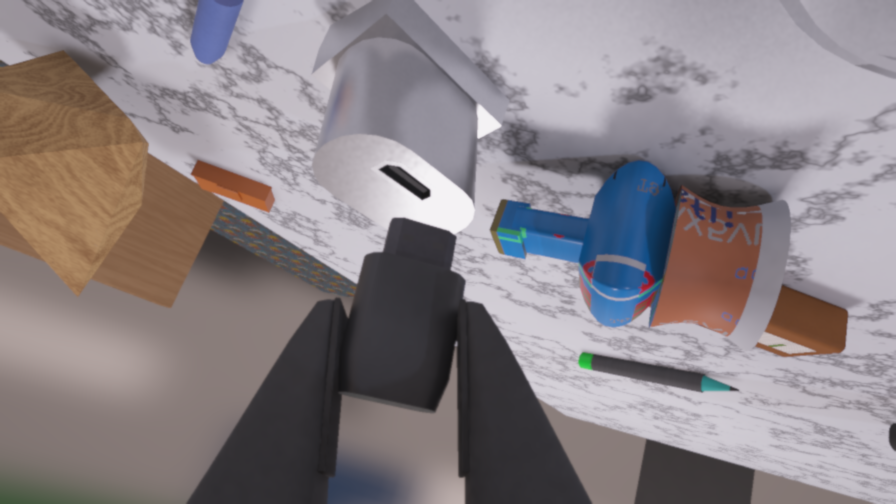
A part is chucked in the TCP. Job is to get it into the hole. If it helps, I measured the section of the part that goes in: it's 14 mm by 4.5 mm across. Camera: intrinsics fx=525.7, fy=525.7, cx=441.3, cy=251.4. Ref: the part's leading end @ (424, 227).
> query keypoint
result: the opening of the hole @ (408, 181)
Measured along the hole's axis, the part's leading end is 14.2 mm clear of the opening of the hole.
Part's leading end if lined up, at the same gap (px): (401, 234)
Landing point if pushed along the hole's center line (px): (430, 173)
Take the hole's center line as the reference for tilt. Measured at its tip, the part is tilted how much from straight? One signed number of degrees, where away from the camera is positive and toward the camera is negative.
-8°
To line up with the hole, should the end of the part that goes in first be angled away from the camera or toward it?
away
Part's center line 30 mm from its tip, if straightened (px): (409, 369)
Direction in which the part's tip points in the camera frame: [0.17, -0.90, 0.39]
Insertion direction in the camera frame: [0.07, -0.86, 0.51]
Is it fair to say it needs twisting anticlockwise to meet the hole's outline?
No
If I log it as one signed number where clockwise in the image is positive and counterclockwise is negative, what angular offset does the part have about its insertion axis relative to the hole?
-31°
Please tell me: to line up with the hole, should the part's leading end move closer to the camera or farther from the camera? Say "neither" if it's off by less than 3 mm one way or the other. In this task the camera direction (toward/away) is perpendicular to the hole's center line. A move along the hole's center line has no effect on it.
Farther
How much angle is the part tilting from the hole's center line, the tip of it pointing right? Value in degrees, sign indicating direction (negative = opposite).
+5
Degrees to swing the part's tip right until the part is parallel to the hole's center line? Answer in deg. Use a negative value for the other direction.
-5
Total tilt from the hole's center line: 10°
